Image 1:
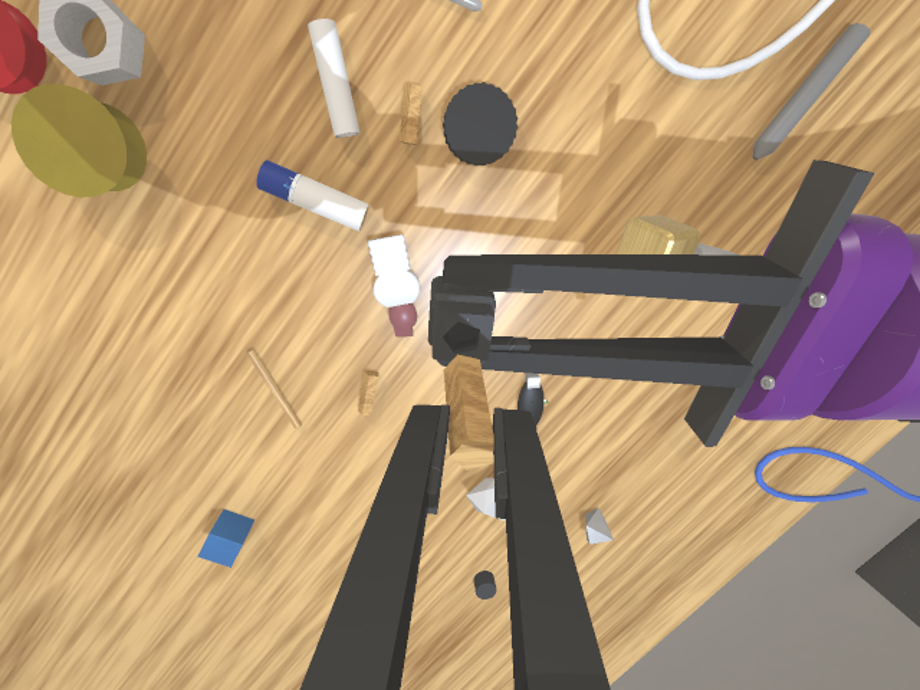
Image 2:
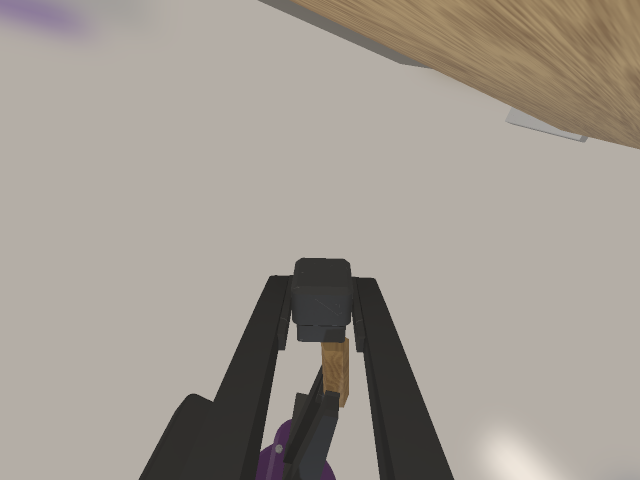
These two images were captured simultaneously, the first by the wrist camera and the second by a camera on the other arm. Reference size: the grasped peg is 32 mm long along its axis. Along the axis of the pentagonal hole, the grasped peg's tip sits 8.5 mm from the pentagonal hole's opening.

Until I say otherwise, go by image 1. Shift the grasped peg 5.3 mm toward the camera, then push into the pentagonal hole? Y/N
No. Swing the grasped peg's tail end 2° left and 4° toward the camera, pivoting on its tip. Roll it 4° clockwise, as seen from its tail end. Then make that move, and push it straight in.

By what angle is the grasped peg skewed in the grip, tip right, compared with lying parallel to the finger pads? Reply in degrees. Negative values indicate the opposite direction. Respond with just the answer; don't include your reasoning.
-8
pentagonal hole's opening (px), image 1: [462, 338]
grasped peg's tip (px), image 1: [463, 369]
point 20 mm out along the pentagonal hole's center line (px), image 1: [465, 378]
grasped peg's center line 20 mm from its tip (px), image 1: [469, 418]
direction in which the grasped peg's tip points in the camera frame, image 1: [-0.08, -0.60, 0.80]
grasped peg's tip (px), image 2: [334, 341]
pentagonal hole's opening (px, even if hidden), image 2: [321, 324]
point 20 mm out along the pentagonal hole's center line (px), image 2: [320, 360]
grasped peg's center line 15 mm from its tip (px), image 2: [335, 369]
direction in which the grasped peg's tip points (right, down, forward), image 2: [-0.04, -0.90, -0.44]
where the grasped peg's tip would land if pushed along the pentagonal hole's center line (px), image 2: [335, 325]
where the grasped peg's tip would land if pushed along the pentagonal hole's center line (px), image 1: [462, 352]
